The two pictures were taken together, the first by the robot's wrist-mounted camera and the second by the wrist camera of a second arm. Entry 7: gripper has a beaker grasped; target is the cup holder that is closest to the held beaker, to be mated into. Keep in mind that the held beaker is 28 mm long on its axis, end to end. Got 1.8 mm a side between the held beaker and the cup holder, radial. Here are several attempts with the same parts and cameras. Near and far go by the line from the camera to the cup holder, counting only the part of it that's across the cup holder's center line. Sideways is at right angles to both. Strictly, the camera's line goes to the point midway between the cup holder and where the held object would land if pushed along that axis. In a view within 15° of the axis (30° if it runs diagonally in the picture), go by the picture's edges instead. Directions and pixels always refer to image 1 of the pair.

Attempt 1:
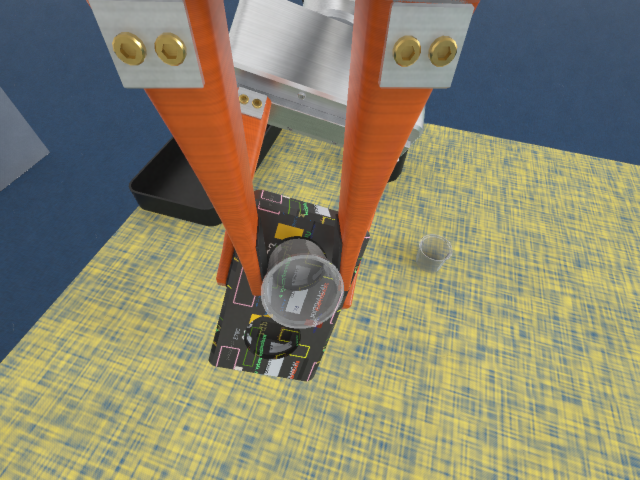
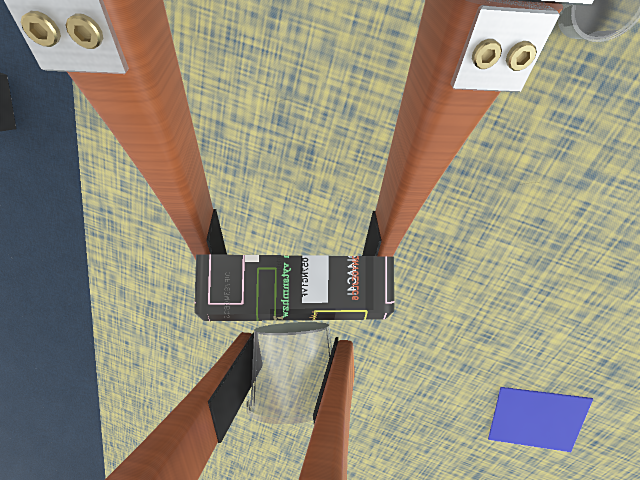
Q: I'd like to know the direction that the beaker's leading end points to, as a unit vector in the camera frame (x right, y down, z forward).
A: [-0.18, -0.35, 0.92]

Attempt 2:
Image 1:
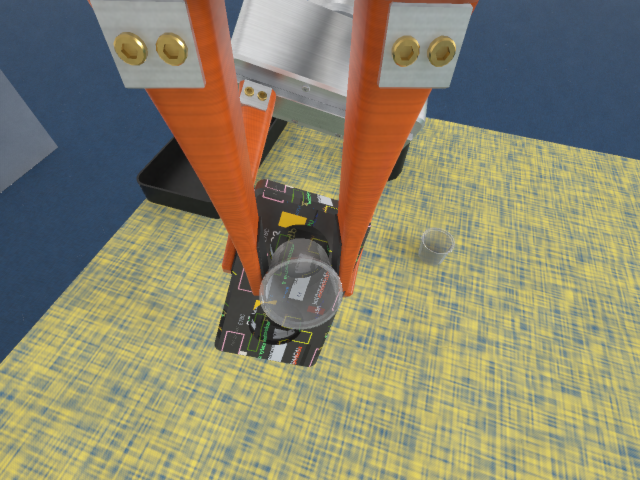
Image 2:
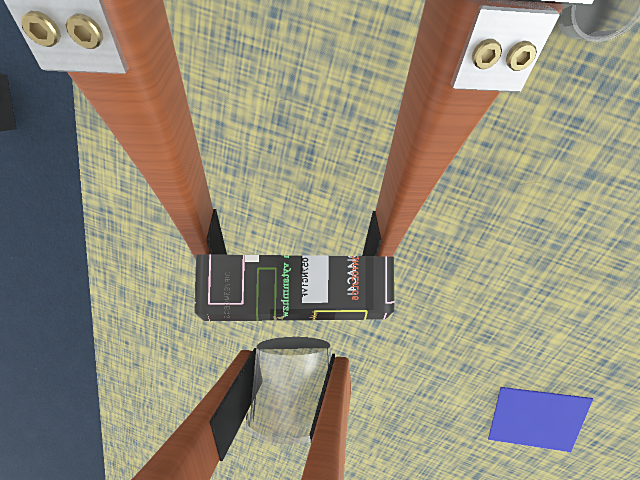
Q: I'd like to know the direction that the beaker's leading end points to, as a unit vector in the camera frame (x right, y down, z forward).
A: [-0.09, -0.40, 0.91]

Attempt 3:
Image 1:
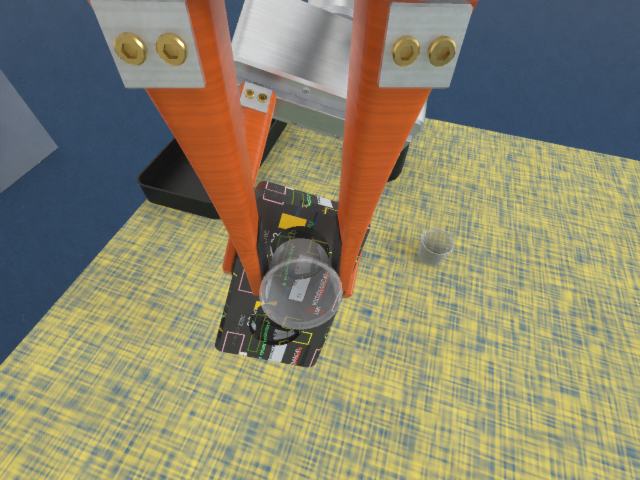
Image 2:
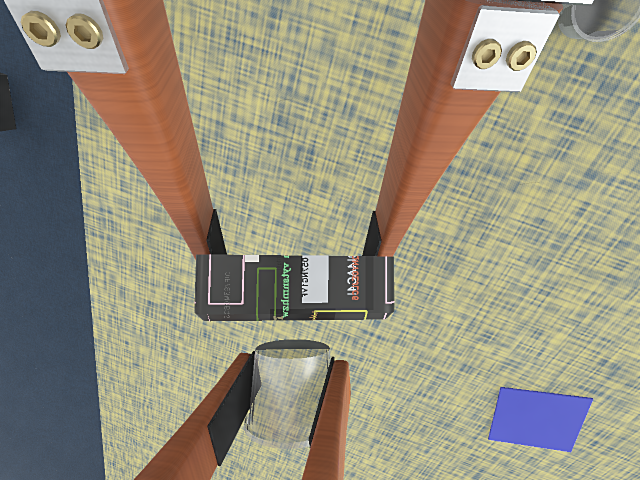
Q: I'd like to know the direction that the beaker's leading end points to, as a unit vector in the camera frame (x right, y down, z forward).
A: [-0.09, -0.40, 0.91]

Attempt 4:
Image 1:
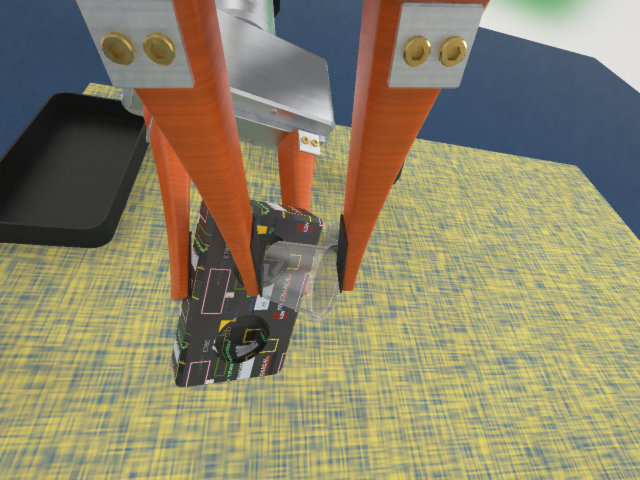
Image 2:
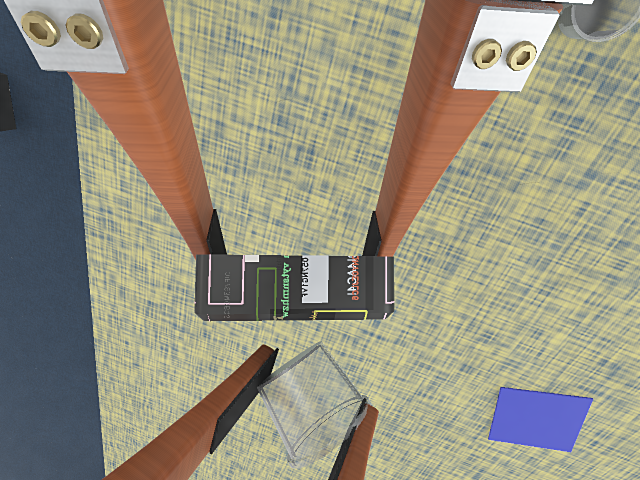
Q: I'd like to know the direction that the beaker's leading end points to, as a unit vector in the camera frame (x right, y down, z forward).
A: [-0.91, -0.17, 0.39]

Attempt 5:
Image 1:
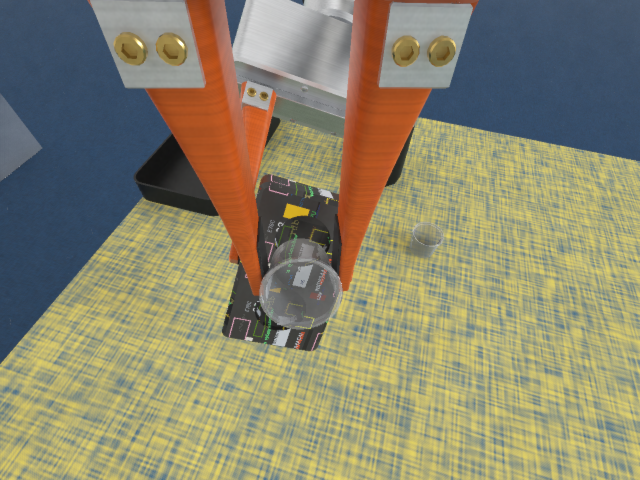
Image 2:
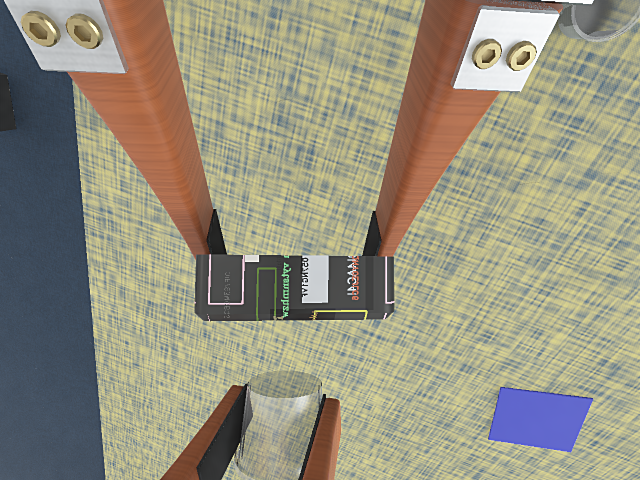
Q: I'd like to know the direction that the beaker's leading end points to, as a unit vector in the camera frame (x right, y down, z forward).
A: [-0.09, -0.40, 0.91]
